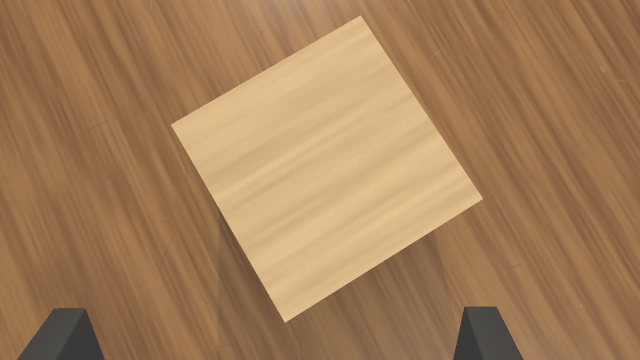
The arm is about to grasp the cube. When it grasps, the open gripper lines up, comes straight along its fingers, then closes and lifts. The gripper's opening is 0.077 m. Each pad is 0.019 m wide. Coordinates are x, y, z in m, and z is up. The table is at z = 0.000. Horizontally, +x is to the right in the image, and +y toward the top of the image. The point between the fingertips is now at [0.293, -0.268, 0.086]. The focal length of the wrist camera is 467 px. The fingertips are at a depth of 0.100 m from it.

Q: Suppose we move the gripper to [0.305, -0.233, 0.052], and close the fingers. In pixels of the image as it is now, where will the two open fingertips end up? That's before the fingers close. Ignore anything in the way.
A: [198, 195] and [458, 194]

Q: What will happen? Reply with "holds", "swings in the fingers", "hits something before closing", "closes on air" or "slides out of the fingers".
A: hits something before closing

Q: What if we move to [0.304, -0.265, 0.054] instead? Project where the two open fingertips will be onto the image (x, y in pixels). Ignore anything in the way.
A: [189, 308] and [461, 307]

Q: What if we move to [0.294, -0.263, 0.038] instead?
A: [175, 295] and [417, 294]

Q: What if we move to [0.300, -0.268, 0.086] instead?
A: [129, 340] and [490, 338]

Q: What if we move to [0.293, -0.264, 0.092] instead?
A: [83, 324] and [465, 322]

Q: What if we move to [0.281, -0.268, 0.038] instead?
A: [133, 312] and [377, 310]
